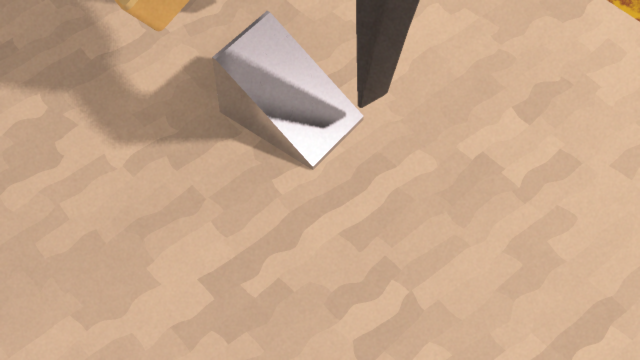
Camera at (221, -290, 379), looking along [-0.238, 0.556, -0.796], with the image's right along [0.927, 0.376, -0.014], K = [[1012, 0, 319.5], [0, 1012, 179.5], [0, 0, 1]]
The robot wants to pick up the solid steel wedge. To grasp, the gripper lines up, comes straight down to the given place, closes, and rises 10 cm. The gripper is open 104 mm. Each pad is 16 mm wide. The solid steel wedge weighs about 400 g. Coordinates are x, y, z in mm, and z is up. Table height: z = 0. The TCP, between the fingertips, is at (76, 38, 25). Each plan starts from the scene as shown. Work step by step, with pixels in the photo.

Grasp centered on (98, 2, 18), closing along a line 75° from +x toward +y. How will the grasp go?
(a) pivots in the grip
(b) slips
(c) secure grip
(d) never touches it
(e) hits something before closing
Open fingertips: (251, 178) and (384, 45)
Their height above the table: 18 mm
Way in: clear.
Between the pads: nothing. They close 3 mm short of it.
Answer: d

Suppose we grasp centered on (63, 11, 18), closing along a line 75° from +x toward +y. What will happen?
Open fingertips: (189, 141) and (325, 15)
Their height above the table: 18 mm
Way in: clear.
The fingers overlap it by 19 mm from their tips.
Width at the pads: 39 mm
Once gripped, the pads press on it head-on.
Weight: about 400 g
Center of mass: (276, 89), 10 mm horizontally from the middle of where it's gripped
The pads can hold that.
Answer: It's held firmly, and lifts cleanly.
